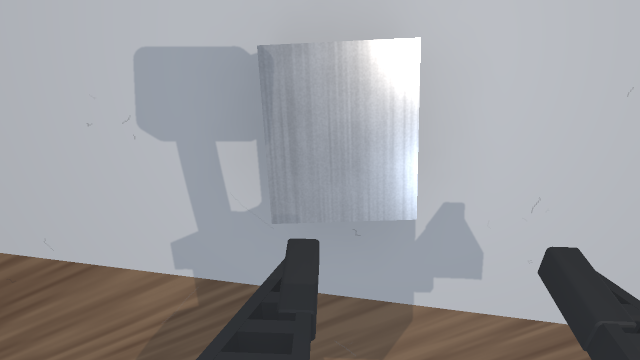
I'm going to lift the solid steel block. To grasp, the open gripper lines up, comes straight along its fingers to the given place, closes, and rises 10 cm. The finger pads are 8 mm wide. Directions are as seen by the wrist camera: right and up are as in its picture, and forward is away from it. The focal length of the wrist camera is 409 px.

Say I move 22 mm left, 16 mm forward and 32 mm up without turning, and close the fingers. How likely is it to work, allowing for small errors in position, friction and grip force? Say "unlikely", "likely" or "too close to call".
too close to call

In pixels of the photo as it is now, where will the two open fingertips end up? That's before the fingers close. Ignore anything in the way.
(252, 148) and (447, 153)

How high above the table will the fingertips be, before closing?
33 mm

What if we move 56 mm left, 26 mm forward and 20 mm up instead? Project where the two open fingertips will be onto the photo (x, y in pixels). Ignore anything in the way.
(162, 184) and (342, 189)
